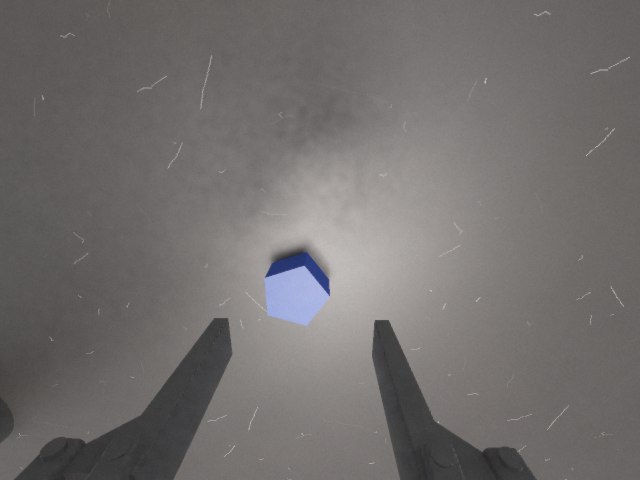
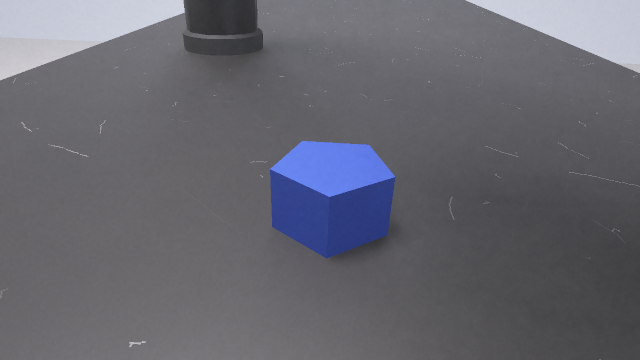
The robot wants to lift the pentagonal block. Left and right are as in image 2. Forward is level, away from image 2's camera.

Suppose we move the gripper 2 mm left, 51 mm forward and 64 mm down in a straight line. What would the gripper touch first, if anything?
Nothing
